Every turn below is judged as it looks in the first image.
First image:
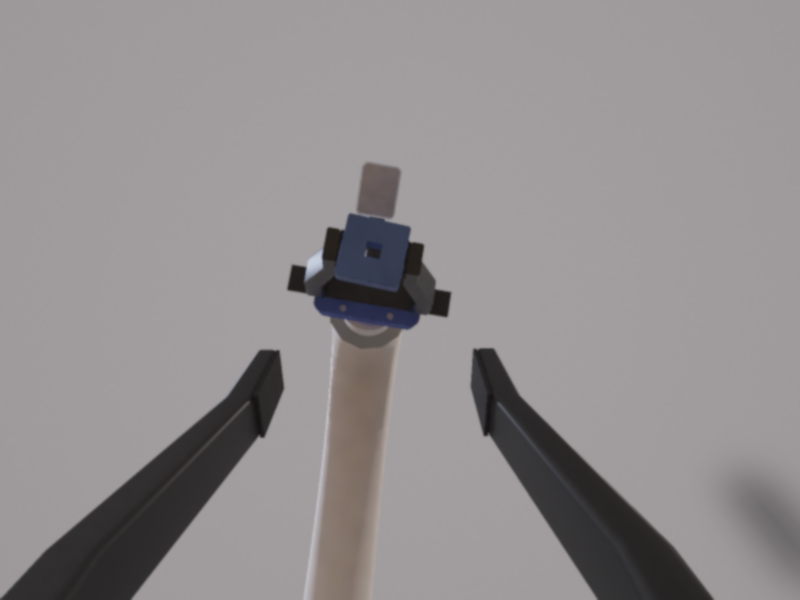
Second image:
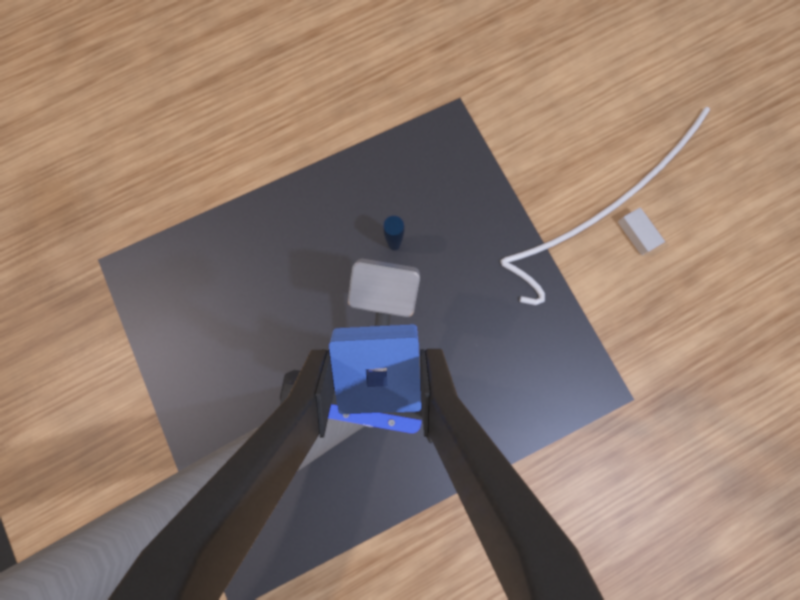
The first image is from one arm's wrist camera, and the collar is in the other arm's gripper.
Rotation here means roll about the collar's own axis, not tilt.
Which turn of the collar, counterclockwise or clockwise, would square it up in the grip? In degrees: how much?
counterclockwise, 3 degrees

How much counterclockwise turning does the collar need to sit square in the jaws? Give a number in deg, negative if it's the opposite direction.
+3
